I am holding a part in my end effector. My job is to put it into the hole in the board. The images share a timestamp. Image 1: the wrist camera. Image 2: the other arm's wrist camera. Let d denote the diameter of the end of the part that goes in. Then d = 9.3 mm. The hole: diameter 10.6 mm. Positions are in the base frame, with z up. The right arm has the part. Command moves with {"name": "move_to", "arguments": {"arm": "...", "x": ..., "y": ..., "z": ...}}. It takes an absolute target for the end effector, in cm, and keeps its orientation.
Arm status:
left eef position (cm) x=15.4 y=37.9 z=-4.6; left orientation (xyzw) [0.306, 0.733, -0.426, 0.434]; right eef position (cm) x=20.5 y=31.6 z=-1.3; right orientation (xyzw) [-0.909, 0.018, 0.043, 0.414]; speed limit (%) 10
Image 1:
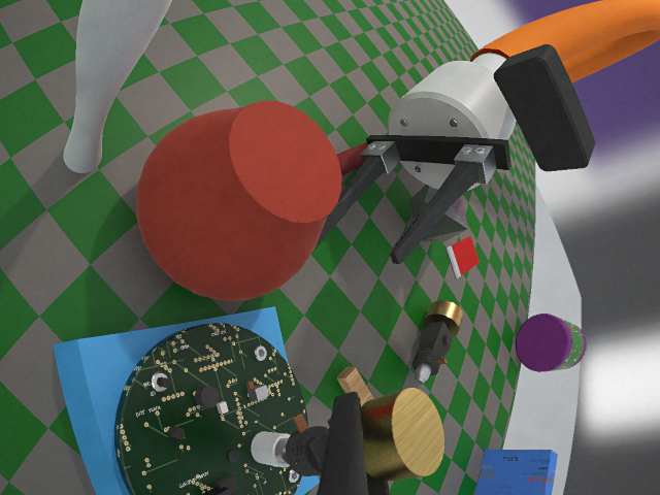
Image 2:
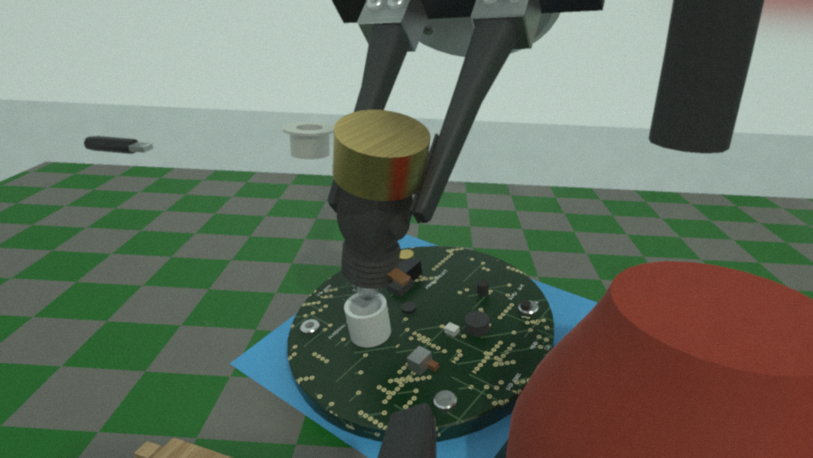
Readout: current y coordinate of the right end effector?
31.6 cm

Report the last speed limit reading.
10%
